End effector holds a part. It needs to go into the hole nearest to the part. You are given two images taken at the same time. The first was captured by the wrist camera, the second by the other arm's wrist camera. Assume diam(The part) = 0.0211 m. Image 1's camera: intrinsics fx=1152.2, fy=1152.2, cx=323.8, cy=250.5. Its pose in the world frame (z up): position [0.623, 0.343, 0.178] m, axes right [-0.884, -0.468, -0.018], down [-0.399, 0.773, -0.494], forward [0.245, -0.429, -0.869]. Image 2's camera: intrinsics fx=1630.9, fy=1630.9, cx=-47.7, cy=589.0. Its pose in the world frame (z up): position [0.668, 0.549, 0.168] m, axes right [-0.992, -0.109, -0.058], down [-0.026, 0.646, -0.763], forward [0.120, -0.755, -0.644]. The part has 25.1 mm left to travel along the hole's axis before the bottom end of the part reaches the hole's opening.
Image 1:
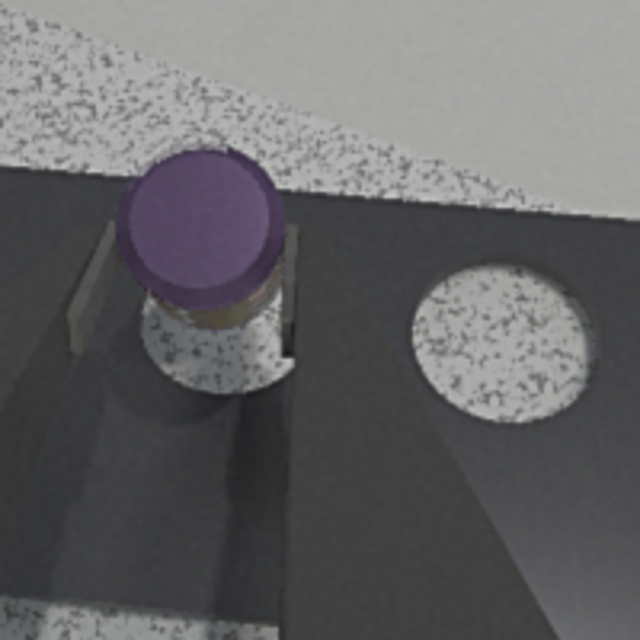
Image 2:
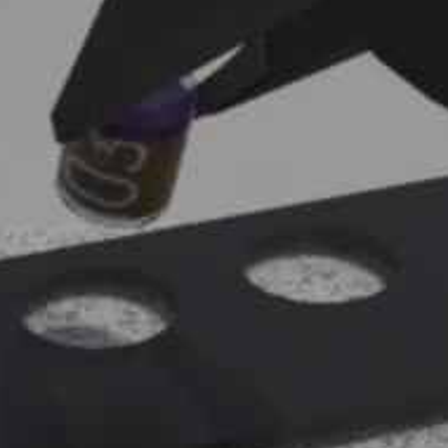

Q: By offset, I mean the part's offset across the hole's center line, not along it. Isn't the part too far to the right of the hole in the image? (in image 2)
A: Yes

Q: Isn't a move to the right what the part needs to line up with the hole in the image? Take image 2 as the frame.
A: No

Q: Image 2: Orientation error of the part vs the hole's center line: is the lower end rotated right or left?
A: Left

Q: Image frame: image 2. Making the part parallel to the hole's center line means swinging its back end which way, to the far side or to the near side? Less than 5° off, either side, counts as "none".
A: Far side

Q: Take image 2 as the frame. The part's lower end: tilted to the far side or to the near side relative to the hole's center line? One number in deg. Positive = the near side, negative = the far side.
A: -15.5

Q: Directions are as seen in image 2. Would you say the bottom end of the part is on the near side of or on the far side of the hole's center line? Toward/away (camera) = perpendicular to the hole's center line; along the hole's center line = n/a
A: Near side
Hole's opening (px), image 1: (229, 308)
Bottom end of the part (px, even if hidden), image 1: (215, 261)
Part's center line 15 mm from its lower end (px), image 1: (207, 239)
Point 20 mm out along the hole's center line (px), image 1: (217, 248)
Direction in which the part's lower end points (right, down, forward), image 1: [-0.02, 0.20, 0.98]
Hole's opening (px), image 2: (97, 305)
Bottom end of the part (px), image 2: (111, 195)
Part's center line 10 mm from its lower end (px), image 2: (121, 151)
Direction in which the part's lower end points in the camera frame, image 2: [-0.09, 0.55, 0.83]
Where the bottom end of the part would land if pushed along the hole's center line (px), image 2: (111, 316)
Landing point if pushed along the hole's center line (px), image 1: (231, 335)

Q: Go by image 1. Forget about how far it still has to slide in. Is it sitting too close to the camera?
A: Yes

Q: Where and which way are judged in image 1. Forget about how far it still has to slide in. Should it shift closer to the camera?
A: No

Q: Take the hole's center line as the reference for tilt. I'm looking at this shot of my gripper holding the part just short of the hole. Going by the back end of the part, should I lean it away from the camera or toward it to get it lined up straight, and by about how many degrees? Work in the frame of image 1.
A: Away from the camera, 17.9°

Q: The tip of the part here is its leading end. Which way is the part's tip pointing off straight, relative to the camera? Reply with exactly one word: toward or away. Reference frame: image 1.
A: away
